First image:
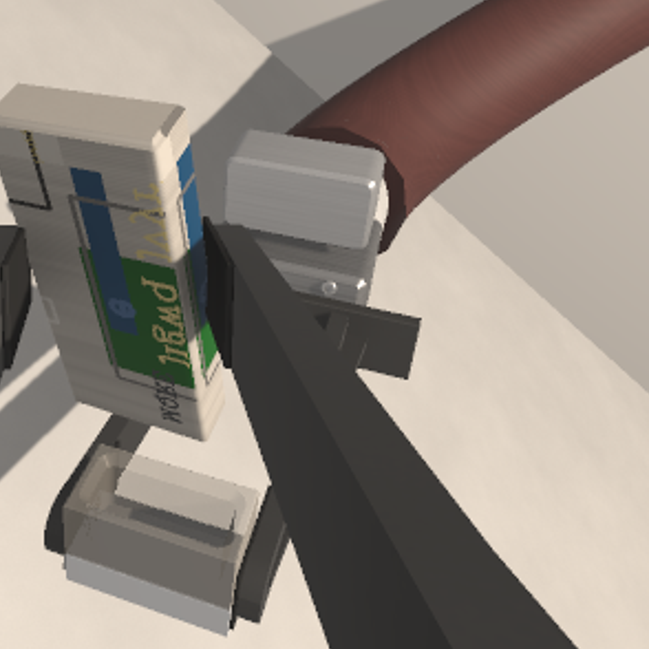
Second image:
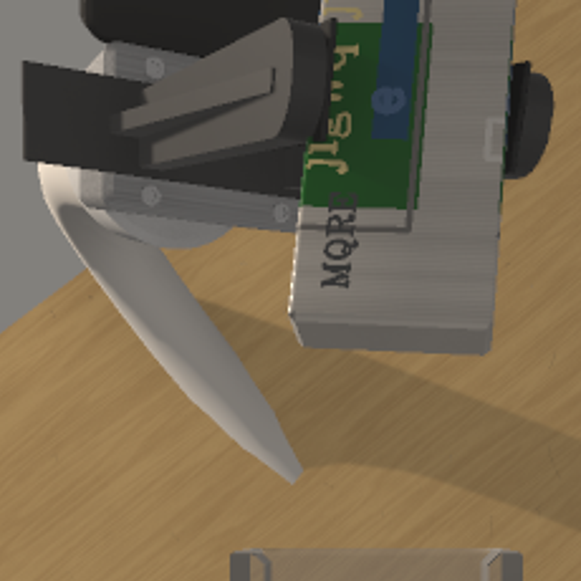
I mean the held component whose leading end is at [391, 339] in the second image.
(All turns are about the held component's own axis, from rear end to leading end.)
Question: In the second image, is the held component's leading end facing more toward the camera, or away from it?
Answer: Toward
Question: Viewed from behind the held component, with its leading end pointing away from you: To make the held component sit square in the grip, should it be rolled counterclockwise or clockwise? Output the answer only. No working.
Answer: Counterclockwise
